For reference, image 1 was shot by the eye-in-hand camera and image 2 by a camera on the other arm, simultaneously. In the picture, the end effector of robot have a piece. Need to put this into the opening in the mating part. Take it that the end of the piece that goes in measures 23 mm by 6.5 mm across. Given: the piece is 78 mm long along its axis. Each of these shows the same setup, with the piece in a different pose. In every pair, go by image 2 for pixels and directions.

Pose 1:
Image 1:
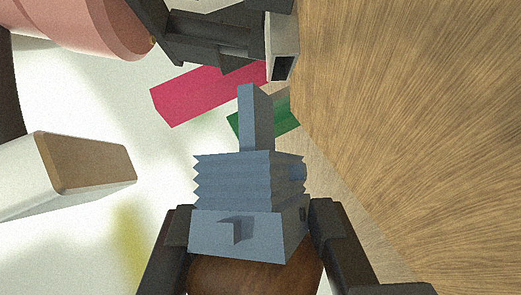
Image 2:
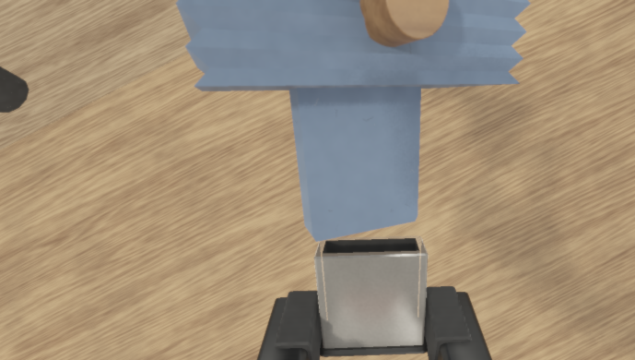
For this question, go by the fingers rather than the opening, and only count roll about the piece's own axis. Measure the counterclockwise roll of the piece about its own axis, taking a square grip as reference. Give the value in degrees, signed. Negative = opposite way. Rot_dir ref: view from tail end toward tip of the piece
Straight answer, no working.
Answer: 23.8
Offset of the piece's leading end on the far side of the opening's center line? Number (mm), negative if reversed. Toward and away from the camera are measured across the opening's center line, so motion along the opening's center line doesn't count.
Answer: -11.2
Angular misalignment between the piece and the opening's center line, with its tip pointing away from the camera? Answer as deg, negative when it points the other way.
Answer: 0.1

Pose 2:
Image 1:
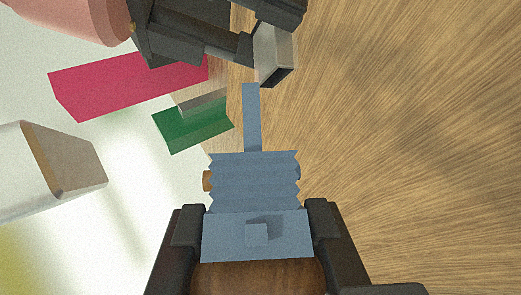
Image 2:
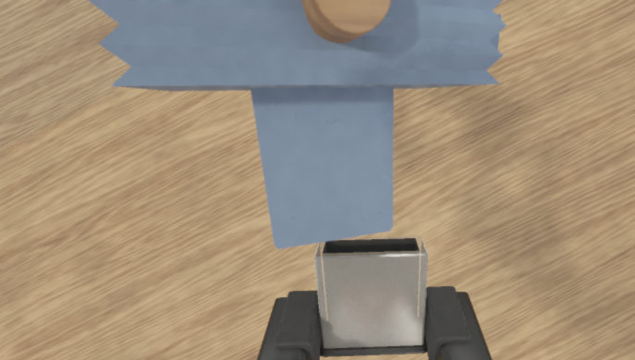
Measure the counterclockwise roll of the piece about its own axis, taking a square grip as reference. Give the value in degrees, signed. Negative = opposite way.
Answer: 0.0
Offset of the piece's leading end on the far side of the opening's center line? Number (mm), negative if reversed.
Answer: -14.5
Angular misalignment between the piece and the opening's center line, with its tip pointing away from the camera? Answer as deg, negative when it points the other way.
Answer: 0.0

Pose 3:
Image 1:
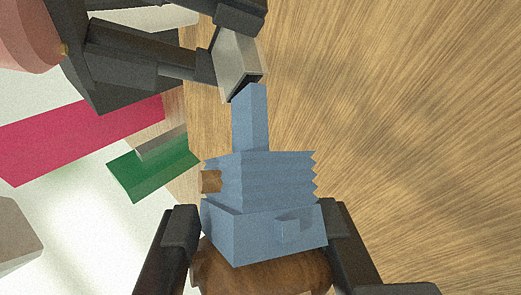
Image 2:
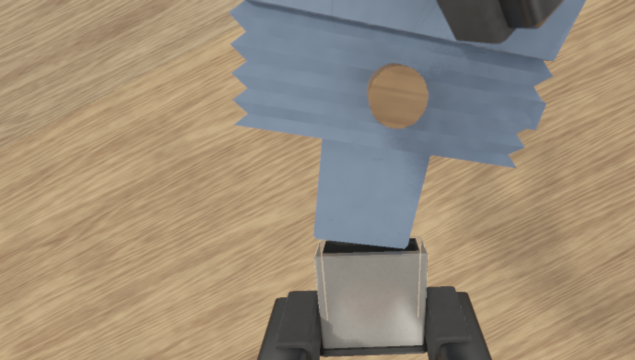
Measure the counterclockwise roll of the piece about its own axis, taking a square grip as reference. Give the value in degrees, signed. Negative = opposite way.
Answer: -24.0
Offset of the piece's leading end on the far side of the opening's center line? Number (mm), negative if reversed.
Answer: -0.1
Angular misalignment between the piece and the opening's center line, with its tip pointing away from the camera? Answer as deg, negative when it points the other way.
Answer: 7.0
